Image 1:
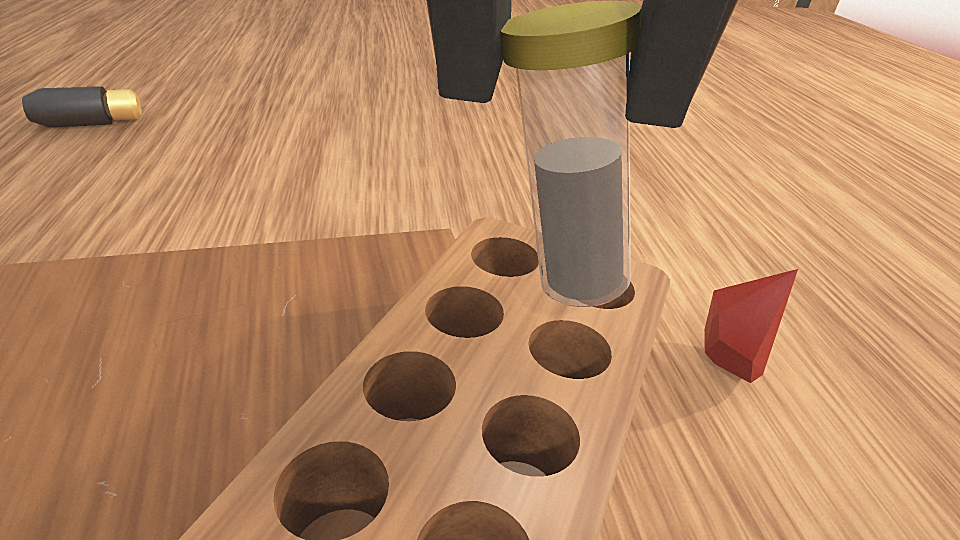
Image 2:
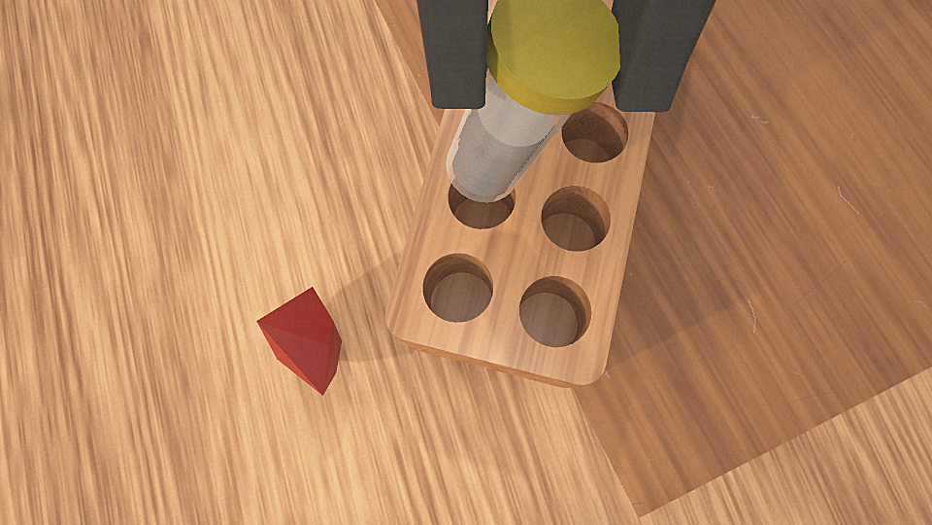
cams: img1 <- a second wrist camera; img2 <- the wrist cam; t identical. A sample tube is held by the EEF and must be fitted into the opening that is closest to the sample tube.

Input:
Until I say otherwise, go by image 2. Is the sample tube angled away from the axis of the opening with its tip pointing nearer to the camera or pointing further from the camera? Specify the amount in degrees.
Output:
0°
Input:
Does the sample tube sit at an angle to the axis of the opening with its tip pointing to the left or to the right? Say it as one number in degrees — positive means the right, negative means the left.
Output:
-14
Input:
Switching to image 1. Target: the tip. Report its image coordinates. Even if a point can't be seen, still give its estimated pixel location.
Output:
(585, 282)
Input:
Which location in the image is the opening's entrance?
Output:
(570, 347)
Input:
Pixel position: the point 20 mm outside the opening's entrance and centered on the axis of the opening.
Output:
(586, 281)
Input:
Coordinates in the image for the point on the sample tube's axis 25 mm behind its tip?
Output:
(578, 178)
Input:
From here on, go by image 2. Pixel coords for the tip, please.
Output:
(481, 168)
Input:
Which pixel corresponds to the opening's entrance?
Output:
(481, 196)
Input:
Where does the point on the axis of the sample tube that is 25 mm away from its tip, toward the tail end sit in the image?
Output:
(509, 121)
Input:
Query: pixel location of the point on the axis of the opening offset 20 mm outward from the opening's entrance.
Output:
(481, 168)
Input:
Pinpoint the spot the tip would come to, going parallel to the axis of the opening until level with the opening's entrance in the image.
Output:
(482, 196)
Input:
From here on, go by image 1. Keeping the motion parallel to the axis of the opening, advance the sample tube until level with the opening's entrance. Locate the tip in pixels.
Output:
(569, 347)
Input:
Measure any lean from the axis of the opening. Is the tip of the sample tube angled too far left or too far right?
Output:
Too far right
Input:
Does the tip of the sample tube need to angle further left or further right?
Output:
Further left
